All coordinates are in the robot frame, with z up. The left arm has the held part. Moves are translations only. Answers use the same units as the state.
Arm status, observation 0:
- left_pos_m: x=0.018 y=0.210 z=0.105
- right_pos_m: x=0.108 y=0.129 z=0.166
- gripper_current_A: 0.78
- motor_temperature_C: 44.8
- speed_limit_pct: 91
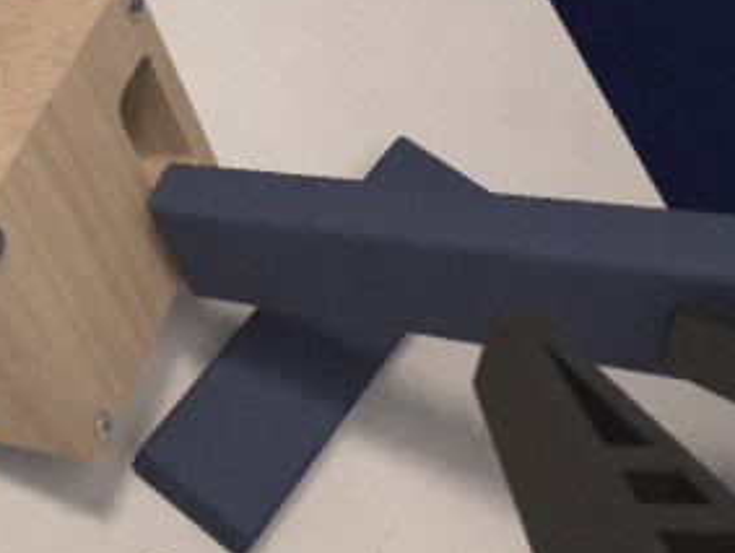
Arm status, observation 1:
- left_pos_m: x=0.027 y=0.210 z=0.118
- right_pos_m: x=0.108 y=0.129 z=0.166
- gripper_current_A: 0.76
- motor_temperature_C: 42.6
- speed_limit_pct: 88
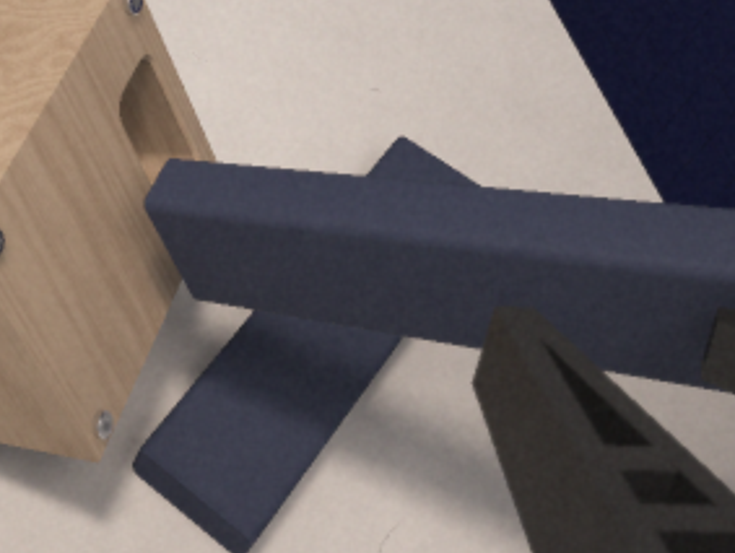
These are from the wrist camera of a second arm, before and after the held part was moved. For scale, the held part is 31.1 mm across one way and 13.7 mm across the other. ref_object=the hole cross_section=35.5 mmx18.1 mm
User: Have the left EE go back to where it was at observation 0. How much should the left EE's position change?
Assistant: x=-0.009 y=0.000 z=-0.013

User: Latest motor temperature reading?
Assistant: 42.6 C

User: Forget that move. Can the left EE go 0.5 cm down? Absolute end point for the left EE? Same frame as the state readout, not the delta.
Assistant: x=0.027 y=0.210 z=0.113
